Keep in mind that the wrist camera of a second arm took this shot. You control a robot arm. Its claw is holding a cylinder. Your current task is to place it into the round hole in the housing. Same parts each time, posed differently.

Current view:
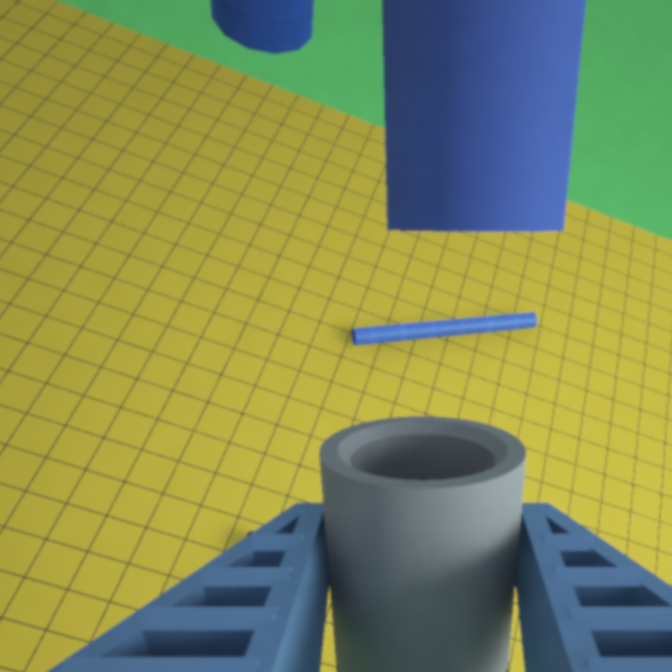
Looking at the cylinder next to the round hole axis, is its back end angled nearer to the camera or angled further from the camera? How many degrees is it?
0.0°
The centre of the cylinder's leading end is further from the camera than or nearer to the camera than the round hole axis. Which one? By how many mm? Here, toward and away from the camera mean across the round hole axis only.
Nearer, 3.1 mm
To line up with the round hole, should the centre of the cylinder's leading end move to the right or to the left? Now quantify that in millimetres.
Left, 6.0 mm

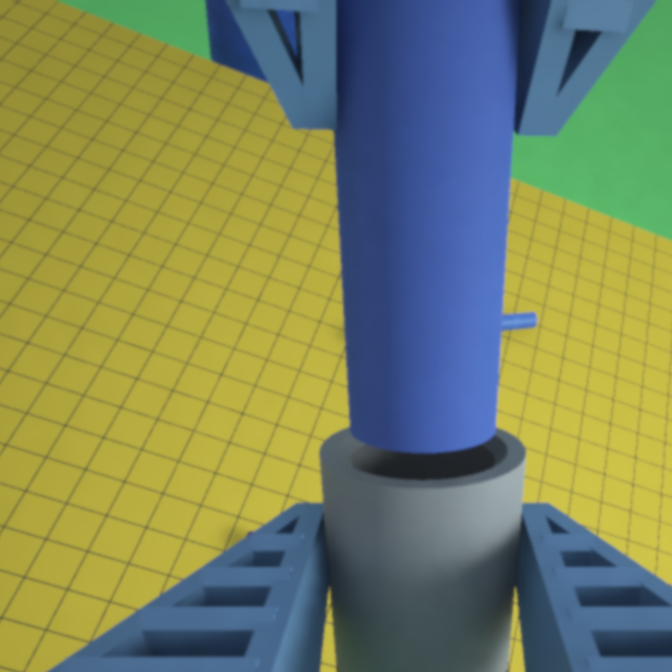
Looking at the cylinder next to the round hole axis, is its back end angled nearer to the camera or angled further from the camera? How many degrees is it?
0.0°
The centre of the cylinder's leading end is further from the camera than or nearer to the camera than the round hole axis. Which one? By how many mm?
0.0 mm
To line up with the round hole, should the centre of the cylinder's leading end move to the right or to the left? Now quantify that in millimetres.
0.0 mm

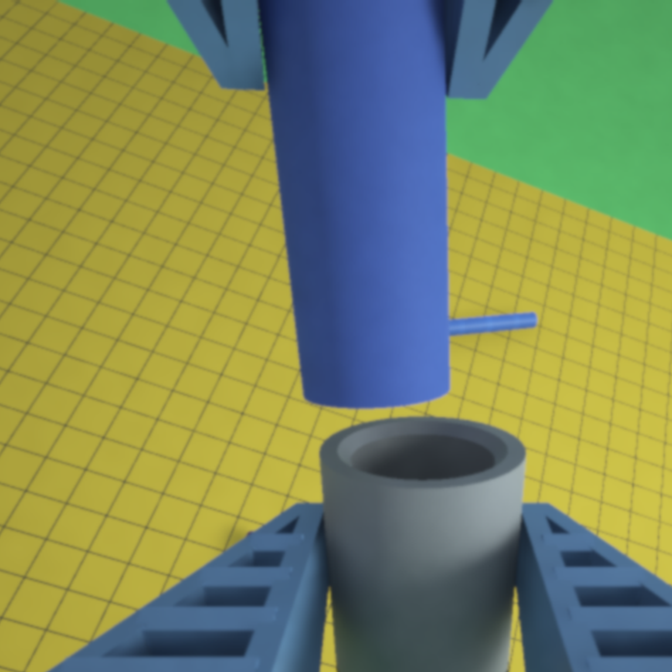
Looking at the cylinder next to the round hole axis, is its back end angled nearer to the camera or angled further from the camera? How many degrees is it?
Further, 2.5°
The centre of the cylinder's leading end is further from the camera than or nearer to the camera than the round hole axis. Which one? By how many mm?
Further, 2.1 mm
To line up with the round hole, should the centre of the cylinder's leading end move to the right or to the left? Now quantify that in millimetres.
Right, 6.3 mm

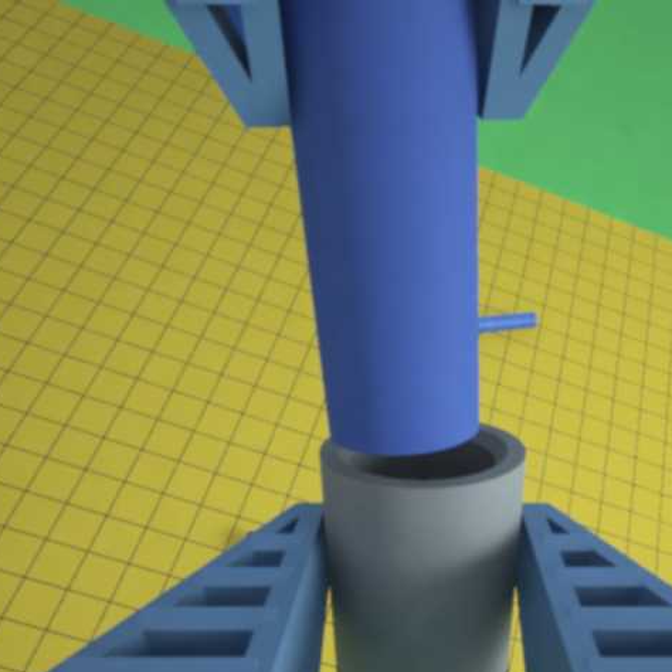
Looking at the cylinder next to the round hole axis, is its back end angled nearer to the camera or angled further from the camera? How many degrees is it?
Nearer, 0.7°
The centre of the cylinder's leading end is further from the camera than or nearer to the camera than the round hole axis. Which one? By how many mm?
Nearer, 2.0 mm
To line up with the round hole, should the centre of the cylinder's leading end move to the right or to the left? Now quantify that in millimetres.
Right, 2.5 mm

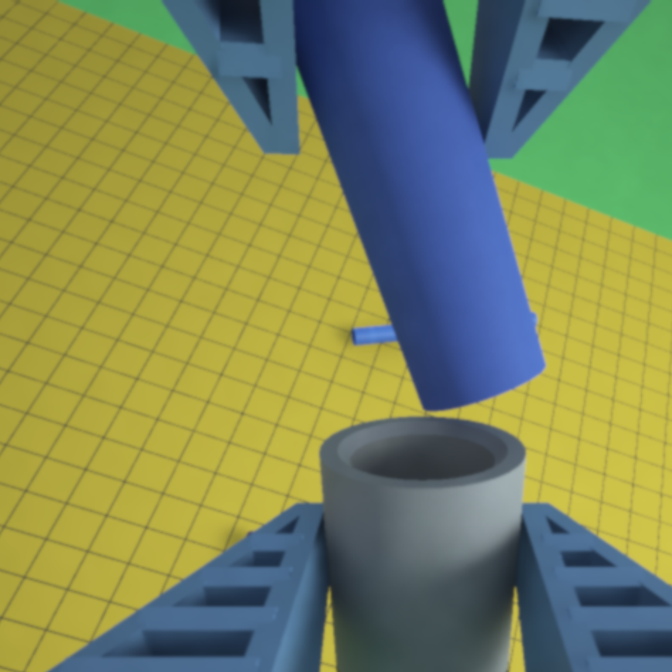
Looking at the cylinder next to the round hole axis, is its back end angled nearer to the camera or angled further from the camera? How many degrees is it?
Further, 2.9°
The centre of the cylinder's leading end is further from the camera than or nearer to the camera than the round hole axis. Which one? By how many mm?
Further, 13.5 mm
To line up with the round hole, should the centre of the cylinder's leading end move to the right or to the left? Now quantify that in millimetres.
Left, 8.6 mm
